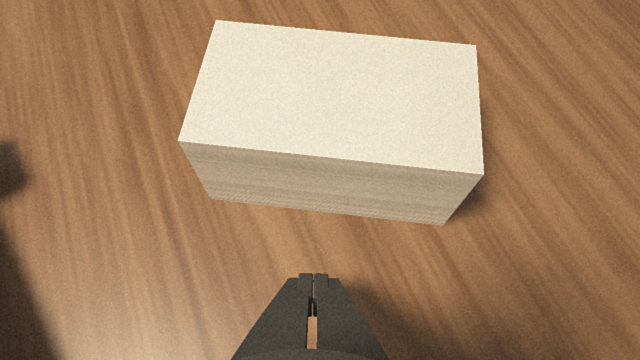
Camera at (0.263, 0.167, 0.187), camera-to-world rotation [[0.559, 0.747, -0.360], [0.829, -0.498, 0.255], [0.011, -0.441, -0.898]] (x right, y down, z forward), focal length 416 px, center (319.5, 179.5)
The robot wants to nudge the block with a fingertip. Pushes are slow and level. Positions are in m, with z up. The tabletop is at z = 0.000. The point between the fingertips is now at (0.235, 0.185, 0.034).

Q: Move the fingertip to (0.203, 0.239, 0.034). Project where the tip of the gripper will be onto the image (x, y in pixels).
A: (375, 148)

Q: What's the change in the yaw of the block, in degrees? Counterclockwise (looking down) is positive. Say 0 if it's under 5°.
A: 16

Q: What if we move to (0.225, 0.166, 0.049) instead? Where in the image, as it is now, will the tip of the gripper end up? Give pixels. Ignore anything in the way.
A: (248, 279)
